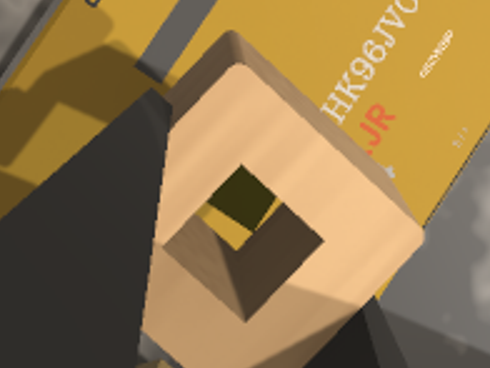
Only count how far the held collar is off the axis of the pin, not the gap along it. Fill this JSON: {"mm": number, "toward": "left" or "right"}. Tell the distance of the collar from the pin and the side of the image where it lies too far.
{"mm": 1.4, "toward": "left"}
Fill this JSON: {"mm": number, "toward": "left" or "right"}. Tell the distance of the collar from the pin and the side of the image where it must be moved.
{"mm": 1.4, "toward": "right"}
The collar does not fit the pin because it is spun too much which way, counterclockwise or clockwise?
clockwise
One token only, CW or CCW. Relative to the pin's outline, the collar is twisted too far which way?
CW
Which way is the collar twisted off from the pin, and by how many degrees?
Clockwise, 9°
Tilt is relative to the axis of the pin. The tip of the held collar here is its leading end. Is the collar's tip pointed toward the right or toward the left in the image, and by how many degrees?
Toward the right, 3°
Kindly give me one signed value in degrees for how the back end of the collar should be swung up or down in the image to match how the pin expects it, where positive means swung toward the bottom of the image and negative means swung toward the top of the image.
-5°
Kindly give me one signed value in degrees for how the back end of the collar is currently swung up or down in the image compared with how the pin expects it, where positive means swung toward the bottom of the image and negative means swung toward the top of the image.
+5°
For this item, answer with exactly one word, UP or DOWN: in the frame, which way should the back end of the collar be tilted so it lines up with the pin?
UP
